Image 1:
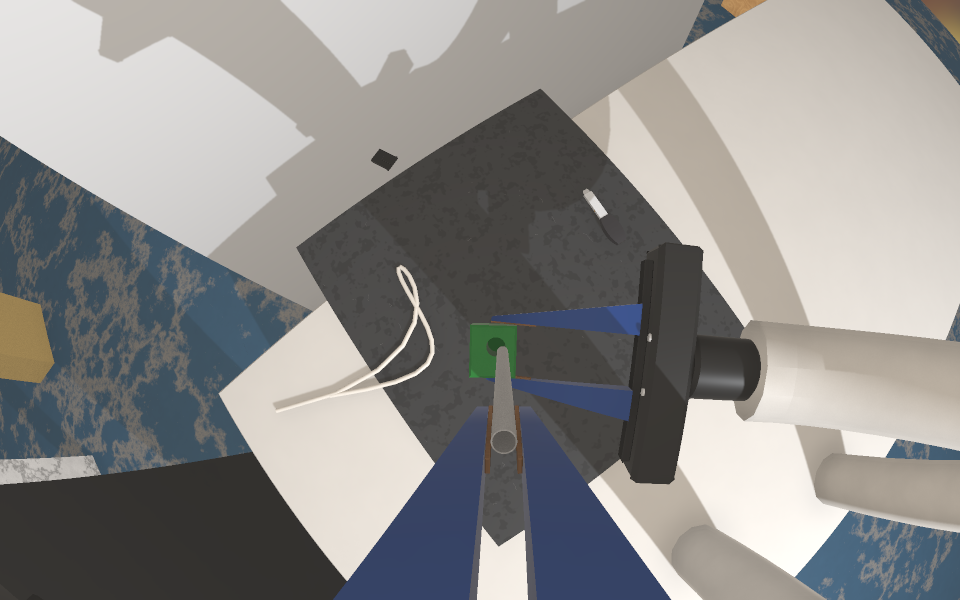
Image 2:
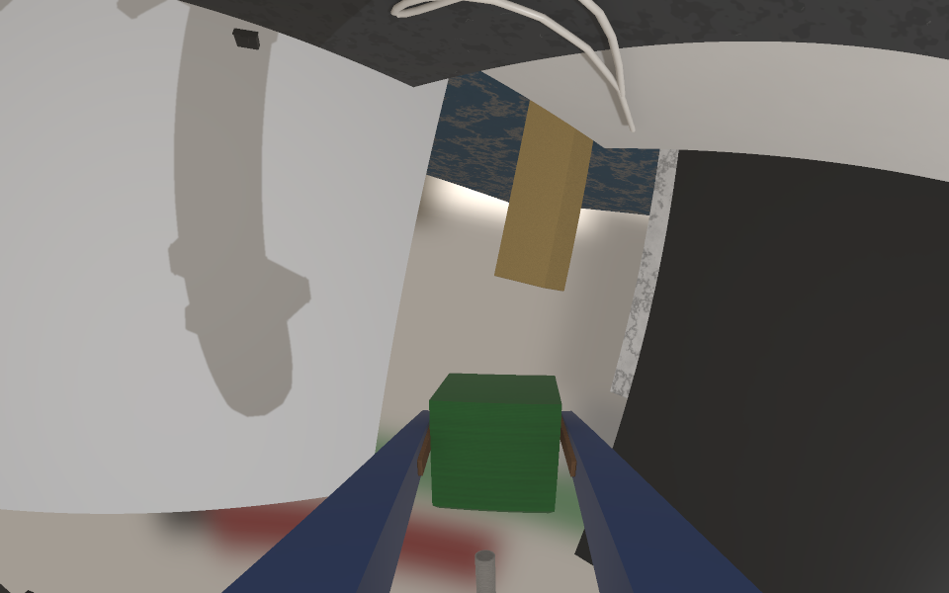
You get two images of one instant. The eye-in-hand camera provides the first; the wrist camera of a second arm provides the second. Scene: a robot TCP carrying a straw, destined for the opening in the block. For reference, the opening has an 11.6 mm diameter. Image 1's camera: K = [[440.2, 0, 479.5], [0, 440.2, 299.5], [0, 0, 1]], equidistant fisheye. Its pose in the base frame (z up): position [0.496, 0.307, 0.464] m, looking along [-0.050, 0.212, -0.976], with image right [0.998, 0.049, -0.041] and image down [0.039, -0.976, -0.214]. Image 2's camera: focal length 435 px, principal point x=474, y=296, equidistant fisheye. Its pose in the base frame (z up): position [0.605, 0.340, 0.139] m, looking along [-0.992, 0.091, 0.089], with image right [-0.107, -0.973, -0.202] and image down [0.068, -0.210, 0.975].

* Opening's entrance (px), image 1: x=495, y=346
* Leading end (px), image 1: x=502, y=351
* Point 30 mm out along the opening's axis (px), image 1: x=495, y=352
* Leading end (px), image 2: x=485, y=555
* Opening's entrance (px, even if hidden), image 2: x=485, y=491
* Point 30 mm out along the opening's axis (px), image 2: x=484, y=569
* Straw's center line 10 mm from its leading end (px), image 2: x=485, y=579
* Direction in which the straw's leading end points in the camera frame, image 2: [-0.04, -1.00, -0.06]
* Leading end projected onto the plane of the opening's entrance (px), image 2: x=485, y=498
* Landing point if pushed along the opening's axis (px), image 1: x=502, y=348
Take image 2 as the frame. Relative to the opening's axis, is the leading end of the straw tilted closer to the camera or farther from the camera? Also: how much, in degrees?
0.4 degrees farther
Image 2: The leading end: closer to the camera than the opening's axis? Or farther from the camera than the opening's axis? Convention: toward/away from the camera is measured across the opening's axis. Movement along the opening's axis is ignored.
Closer
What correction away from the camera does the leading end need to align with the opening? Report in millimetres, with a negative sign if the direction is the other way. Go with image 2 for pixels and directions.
4.0
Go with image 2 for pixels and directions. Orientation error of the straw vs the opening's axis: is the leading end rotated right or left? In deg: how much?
2.2 degrees left
